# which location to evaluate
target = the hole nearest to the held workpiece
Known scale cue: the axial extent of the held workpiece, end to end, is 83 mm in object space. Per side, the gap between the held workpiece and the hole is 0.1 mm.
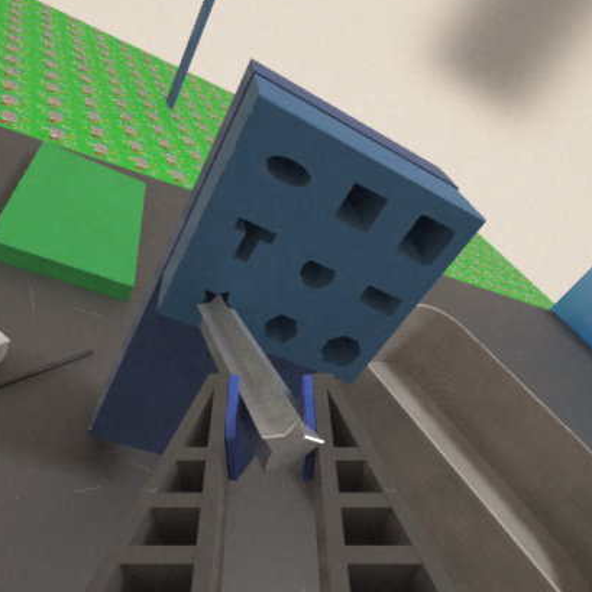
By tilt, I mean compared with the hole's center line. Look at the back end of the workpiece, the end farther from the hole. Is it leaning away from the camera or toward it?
Toward it

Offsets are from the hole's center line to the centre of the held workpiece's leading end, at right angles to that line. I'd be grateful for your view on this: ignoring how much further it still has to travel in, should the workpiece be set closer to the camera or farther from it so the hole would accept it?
closer

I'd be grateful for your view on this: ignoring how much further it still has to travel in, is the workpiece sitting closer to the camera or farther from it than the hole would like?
farther

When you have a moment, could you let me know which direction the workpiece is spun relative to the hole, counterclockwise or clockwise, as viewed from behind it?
Counterclockwise

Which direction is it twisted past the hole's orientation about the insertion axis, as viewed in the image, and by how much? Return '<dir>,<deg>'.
counterclockwise,28

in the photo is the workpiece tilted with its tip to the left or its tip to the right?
left
